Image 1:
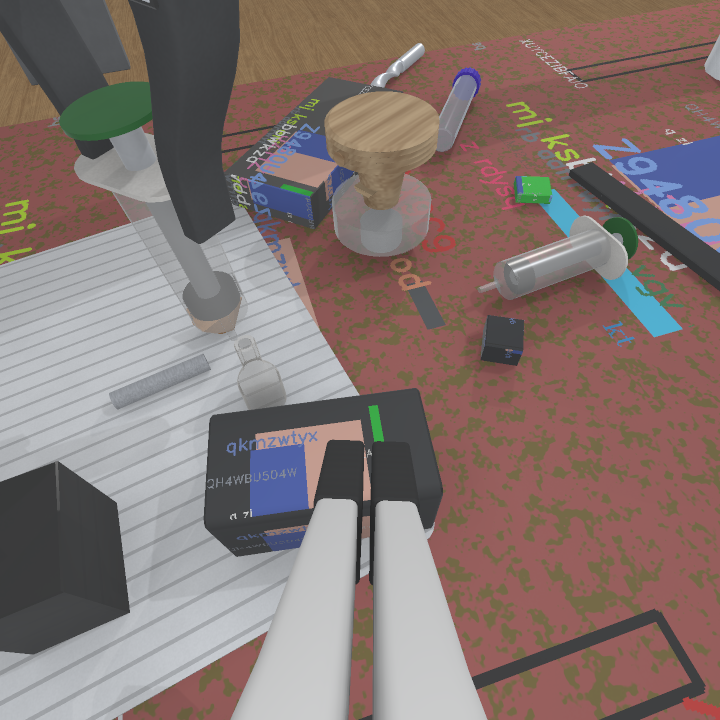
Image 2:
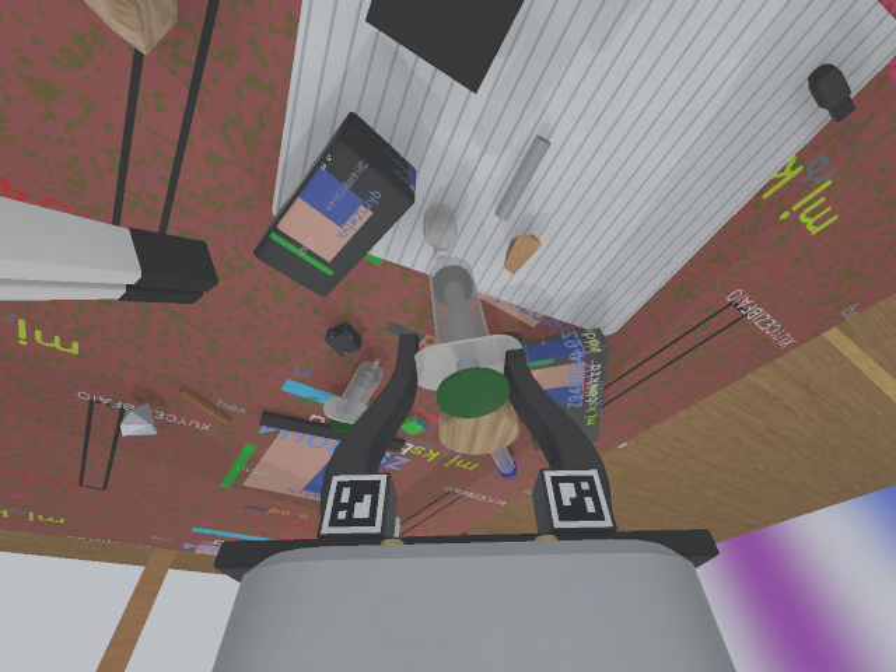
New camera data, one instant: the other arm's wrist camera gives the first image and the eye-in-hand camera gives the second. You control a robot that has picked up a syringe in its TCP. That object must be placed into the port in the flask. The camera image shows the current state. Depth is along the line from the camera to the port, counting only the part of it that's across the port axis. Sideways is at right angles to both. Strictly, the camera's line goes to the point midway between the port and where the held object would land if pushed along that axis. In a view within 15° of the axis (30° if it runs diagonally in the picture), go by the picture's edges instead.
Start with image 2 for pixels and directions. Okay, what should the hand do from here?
Swing the syringe's rear end 4 degrees left and 2 degrees farther from the camera, pivoting on its leading end. Shift the syringe 3.2 mm left and 1.8 mm farther from the camera. Then push it straight in.
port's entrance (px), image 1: [244, 343]
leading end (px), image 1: [234, 338]
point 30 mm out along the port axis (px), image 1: [225, 293]
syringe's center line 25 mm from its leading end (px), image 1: [212, 296]
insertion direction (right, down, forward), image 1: [0.04, 0.57, 0.82]
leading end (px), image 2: [447, 259]
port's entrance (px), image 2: [441, 259]
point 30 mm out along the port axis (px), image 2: [443, 293]
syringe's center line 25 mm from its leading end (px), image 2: [452, 285]
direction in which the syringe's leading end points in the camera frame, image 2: [-0.12, -0.66, 0.74]
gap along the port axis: 3.1 mm
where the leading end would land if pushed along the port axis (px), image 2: [447, 256]
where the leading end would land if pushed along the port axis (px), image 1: [236, 342]

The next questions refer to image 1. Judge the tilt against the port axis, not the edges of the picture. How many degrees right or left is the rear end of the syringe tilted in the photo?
4° left.

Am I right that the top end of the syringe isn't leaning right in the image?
Yes
